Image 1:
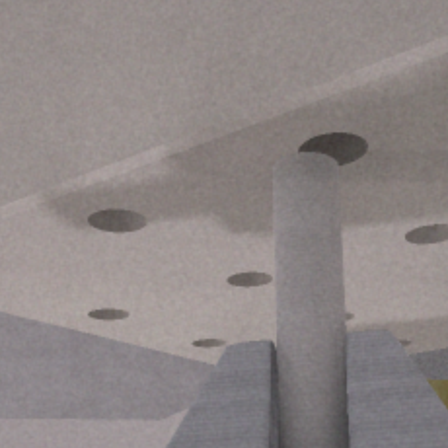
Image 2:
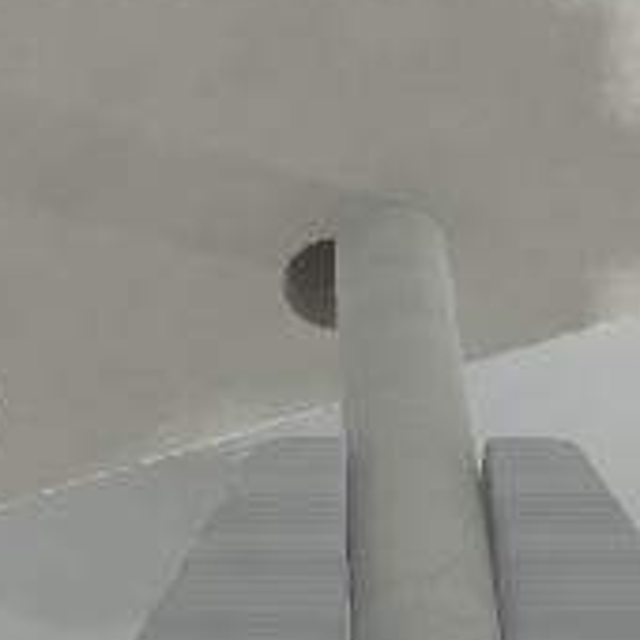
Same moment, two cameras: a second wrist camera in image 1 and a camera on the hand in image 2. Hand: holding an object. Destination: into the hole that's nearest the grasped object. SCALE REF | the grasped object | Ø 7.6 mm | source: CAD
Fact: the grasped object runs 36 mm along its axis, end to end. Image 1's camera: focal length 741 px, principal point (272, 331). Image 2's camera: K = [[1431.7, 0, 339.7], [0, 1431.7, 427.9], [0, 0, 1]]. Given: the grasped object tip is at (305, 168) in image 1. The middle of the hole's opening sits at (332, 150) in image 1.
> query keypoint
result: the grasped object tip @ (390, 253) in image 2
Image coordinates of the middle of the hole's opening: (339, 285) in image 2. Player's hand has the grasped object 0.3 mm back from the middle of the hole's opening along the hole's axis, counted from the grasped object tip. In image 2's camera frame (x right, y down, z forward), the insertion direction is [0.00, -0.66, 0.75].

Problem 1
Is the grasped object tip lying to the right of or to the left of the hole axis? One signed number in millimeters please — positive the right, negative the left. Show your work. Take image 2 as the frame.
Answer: Tip at (390, 253), hole at (339, 285)
Gap along the axis ≈ 0.3 mm
Pushed straight in, it lands at (390, 250)
Its miss has a component of 51.8 px to the right
Scale that way ≈ 14.67 px/mm
Offset = 51.8 / 14.67 = 3.5 mm
=> +3.5

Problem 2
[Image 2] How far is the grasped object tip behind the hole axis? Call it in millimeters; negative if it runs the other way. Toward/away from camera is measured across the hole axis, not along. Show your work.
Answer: Image 2: tip at (390, 253), hole at (339, 285)
Image 1: tip at (305, 168), hole at (332, 150)
Let g be the gap along the axis, d the offset away from image 2's camera, and s the offset to the right in image 2
s ≈ 3.5 mm
In image 2 it looks -2.2 mm out along the axis: 0.59 g + 0.81 d - 0.02 s = -2.2
In image 1 it looks 1.7 mm out along the axis: 0.89 g - 0.46 d + 0.04 s = 1.7
Solving: g = 0.3 mm, d = -2.8 mm
=> -2.8

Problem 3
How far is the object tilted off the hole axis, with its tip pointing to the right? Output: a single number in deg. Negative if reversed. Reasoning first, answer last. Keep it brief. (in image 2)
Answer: Tip at (390, 253)
30 mm back along its center line: (421, 595)
If it were straight, that would be at (405, 585)
The difference has a component of 15.9 px to the right
At about 19.3 px/mm, that's 15.9 / 19.3 = 0.8 mm
Its tail end leans asin(0.8 / 30) = 2° that way, so its tip points to the left
=> -2

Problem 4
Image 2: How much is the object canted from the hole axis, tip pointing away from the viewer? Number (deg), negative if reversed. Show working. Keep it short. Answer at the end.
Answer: If it were straight, the object would be seen about 35° from end-on
It's seen about 36° from end-on
Its tail end leans 36 - 35 = 1° away from the viewer, so its tip points toward the viewer
=> -1
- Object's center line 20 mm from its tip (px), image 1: (311, 336)
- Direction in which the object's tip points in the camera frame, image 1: [-0.02, -0.96, 0.27]
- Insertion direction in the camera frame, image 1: [-0.05, -0.97, 0.25]
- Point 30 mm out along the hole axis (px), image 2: (338, 617)
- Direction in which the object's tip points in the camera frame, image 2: [-0.03, -0.68, 0.73]
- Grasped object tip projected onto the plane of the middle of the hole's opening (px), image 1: (305, 166)

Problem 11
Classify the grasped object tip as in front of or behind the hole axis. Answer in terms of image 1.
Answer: Behind

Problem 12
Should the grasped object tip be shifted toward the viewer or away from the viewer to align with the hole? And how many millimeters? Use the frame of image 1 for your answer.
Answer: 3.1 mm toward
